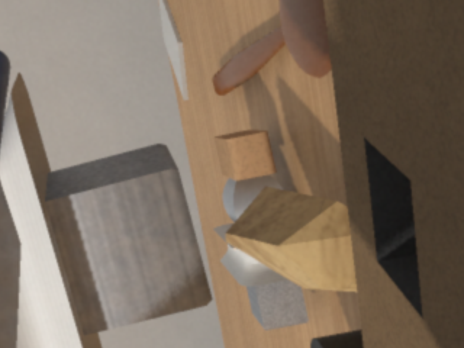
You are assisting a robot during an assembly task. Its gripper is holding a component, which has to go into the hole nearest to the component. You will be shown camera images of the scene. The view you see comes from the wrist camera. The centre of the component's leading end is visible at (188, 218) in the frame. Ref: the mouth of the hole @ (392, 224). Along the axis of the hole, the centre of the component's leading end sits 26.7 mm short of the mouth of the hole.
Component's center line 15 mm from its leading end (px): (77, 247)
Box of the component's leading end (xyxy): [166, 145, 212, 299]
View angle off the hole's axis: 72.6°
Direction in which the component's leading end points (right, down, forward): [0.96, -0.26, -0.09]
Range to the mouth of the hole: 11.8 cm
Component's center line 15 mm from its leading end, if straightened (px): (75, 241)
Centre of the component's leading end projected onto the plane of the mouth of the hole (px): (395, 177)
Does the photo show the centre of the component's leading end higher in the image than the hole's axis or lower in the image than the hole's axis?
Higher
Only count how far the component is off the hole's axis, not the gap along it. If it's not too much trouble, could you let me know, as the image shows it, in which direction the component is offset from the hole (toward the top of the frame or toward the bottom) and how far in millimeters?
Toward the top of the frame, 5.8 mm
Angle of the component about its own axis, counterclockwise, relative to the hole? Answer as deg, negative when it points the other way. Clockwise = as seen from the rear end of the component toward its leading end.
7.8
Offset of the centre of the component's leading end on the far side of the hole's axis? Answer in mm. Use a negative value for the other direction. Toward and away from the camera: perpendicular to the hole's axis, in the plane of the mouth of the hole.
-6.5
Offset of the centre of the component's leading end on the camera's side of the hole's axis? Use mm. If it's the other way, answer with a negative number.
6.5
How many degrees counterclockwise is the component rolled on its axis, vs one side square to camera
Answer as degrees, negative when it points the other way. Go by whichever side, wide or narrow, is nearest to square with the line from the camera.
-20.6
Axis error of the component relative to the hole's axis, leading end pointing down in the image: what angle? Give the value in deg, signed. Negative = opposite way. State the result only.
-3.0
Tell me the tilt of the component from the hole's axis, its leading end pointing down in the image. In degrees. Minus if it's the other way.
-3.0
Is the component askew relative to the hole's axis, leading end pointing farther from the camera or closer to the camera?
Closer
